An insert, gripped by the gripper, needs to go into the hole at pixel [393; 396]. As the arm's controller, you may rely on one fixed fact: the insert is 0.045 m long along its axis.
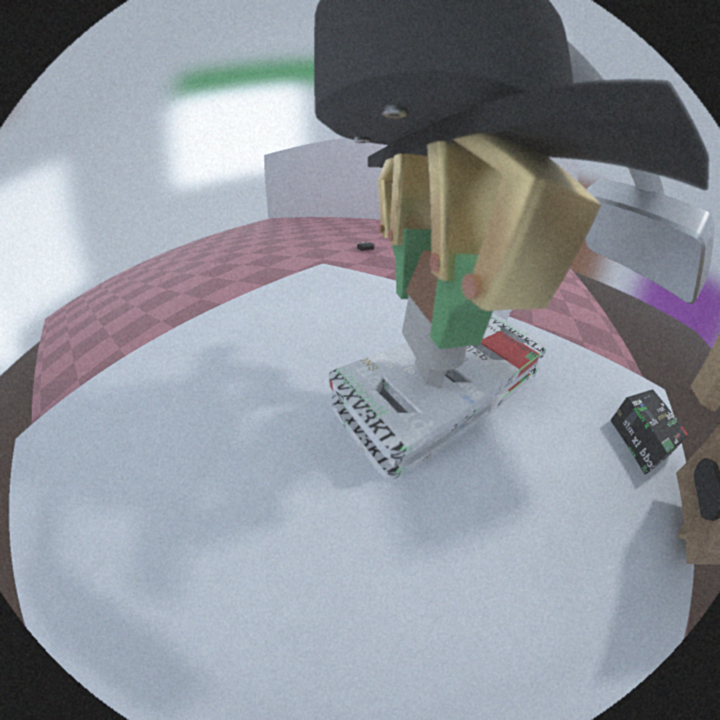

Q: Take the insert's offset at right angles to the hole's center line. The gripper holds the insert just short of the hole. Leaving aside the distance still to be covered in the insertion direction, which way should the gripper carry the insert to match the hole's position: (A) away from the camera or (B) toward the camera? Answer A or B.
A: B
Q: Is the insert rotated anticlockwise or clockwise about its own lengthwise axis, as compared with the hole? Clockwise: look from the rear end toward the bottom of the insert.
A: clockwise
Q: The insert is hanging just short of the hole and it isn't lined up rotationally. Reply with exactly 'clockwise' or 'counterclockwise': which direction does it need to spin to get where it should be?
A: counterclockwise
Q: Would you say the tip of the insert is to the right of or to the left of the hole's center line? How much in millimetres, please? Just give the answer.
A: right, 10 mm
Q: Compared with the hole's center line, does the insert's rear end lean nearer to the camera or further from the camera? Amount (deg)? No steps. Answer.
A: nearer, 1°
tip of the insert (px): [425, 373]
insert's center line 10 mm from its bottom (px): [430, 352]
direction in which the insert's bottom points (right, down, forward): [-0.01, 0.79, 0.62]
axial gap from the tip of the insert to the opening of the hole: 3 mm
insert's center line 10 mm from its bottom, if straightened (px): [429, 352]
